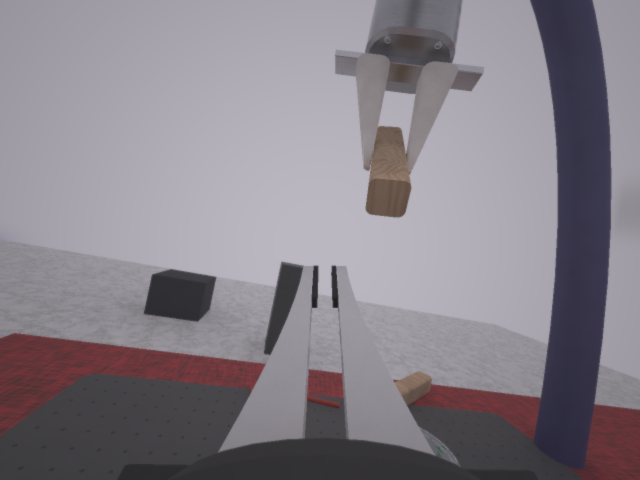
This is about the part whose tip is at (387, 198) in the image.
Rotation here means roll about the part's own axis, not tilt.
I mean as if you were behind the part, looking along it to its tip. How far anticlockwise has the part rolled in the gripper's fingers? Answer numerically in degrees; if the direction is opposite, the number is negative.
-5

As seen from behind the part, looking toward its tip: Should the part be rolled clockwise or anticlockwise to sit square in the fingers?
Anticlockwise

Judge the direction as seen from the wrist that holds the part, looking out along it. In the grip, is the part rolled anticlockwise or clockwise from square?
Clockwise
